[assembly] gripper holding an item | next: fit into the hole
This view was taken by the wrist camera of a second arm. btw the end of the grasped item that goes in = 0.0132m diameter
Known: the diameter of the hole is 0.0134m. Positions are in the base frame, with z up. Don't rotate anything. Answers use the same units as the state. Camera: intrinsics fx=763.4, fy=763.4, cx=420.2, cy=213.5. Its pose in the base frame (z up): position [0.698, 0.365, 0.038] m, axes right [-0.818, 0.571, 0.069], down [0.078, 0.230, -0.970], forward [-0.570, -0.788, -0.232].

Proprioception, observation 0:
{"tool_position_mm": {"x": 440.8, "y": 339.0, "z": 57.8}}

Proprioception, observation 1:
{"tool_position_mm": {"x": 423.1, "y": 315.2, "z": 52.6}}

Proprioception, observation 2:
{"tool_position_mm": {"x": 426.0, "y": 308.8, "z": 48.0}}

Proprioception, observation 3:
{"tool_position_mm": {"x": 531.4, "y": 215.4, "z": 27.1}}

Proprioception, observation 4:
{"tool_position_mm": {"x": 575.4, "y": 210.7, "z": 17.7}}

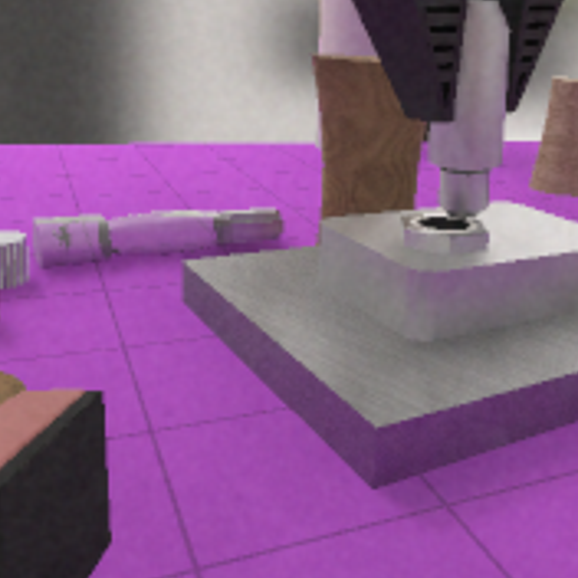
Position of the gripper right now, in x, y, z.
{"x": 575.4, "y": 210.7, "z": 17.7}
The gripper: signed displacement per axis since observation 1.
{"x": 152.3, "y": -104.5, "z": -34.9}
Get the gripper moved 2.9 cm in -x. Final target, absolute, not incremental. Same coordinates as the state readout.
{"x": 546.4, "y": 210.7, "z": 17.7}
